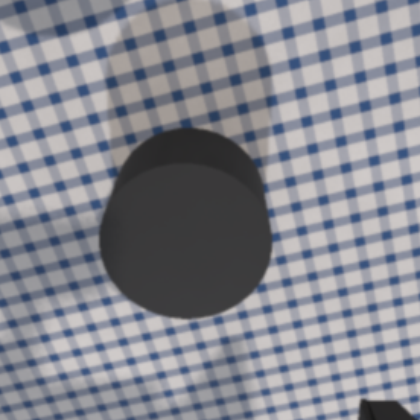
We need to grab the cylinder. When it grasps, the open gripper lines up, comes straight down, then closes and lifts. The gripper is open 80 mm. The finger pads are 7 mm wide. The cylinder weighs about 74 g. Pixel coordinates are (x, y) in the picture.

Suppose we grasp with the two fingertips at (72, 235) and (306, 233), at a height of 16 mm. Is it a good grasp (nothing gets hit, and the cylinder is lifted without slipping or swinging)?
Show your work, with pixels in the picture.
Way in: clear.
The fingers overlap it by 20 mm from their tips.
Width at the pads: 52 mm
Once gripped, the pads press on it about 5° from head-on.
Weight: about 74 g
Center of mass: (187, 221), 6 mm horizontally from the middle of where it's gripped
The pads can hold that.
Answer: Yes
